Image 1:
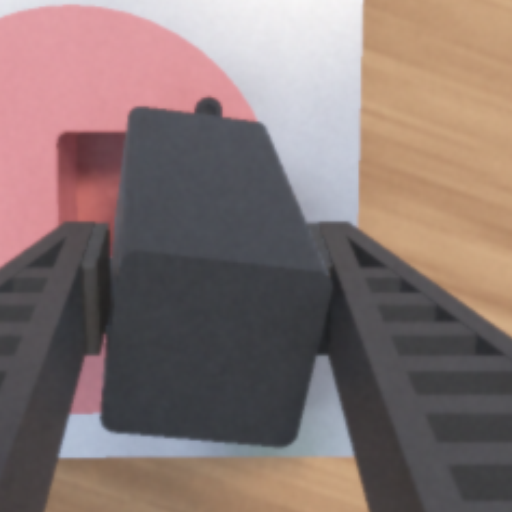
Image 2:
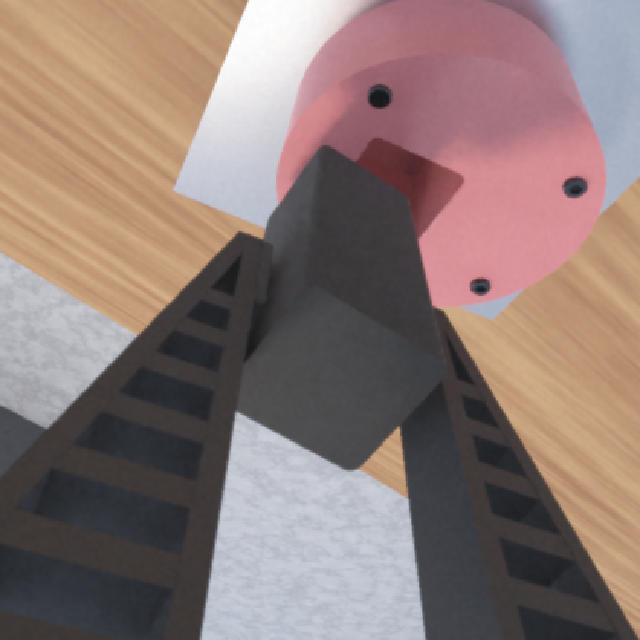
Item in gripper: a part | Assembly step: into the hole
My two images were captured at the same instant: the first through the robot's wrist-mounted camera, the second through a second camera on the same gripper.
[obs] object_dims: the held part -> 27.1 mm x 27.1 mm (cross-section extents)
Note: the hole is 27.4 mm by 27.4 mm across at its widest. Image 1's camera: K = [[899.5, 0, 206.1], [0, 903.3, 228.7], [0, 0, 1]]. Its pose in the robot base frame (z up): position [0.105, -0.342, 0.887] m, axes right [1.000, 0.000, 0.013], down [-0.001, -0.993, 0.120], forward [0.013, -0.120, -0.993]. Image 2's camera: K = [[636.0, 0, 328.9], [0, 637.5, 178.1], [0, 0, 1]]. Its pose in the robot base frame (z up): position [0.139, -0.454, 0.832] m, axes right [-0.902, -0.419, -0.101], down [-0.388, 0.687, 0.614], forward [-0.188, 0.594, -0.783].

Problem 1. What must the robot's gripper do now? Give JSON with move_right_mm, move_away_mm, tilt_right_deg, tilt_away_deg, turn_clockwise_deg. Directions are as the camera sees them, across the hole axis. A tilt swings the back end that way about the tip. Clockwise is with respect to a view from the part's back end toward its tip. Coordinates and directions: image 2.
{"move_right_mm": 14.6, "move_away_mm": 1.3, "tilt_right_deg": -4, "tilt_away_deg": 16, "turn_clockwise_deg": -8}
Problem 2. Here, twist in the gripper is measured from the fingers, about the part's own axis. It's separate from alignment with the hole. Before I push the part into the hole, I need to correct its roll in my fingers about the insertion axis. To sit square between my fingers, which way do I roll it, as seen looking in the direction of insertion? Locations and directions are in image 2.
Counterclockwise
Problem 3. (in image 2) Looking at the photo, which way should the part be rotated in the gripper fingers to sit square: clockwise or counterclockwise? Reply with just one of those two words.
counterclockwise
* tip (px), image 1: (189, 180)
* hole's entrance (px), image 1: (123, 198)
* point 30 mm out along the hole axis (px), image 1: (109, 213)
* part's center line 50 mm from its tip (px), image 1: (205, 300)
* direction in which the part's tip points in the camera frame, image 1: [-0.06, -0.40, 0.92]
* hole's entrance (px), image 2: (395, 194)
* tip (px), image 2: (337, 212)
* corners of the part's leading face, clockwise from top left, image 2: (323, 141), (412, 199), (351, 277), (264, 224)
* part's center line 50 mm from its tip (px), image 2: (334, 328)
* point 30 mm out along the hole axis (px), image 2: (393, 276)
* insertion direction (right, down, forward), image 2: [0.10, -0.61, 0.78]
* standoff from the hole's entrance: 10.8 mm
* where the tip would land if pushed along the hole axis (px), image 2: (341, 185)
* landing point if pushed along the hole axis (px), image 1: (189, 176)
